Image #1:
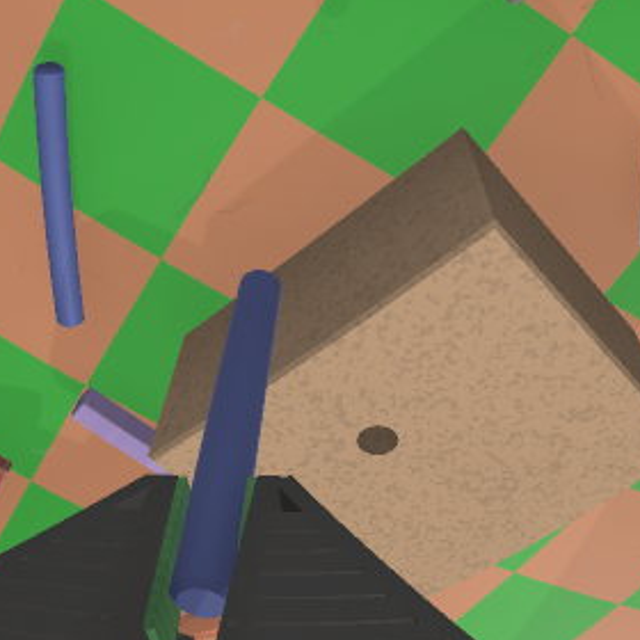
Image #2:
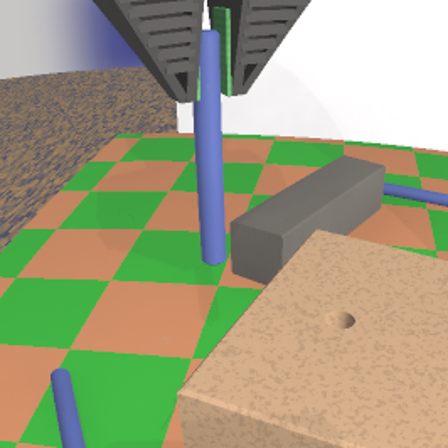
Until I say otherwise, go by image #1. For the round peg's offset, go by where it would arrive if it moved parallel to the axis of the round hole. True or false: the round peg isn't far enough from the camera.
True
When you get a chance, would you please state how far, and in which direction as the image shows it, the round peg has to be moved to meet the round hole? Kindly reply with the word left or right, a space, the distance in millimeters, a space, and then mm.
right 23.8 mm
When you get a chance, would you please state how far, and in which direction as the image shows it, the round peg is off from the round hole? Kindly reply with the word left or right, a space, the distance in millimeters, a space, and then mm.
left 23.8 mm
